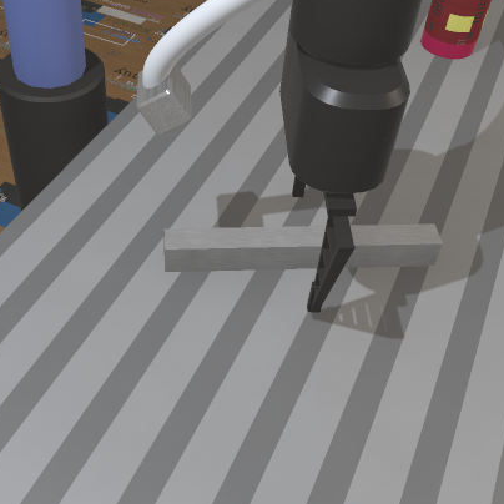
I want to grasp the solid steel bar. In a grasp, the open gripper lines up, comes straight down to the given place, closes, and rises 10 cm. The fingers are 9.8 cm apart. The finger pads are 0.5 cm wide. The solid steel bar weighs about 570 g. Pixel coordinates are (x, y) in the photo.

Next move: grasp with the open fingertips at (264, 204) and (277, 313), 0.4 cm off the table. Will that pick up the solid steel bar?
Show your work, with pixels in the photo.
Way in: clear.
The fingers overlap it by 1.8 cm from their tips.
Width at the pads: 1.8 cm
Once gripped, the pads press on it head-on.
Weight: about 570 g
Center of mass: (301, 247), 2.0 cm horizontally from the middle of where it's gripped
The pads can hold that.
Answer: Yes.
